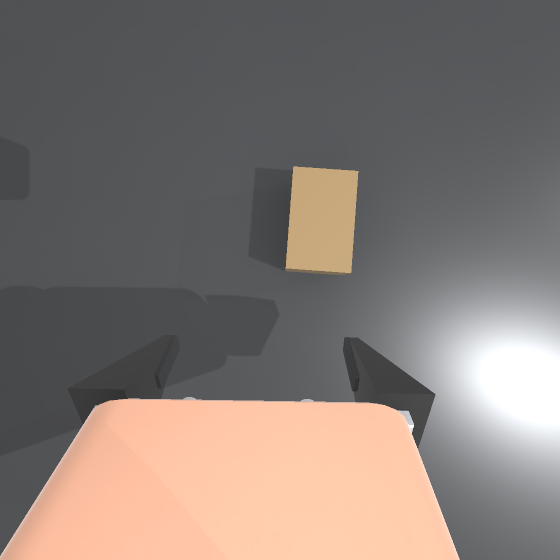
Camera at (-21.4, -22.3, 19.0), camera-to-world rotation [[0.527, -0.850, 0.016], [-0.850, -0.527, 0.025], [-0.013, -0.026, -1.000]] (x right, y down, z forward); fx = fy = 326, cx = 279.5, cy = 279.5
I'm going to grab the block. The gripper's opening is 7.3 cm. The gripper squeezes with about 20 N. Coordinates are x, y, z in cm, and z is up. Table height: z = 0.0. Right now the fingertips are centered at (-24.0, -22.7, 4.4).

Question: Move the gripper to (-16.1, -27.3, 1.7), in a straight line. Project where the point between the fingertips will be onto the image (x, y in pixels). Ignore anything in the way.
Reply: (417, 253)

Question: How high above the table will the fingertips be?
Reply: 1.7 cm

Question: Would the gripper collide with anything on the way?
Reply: Yes
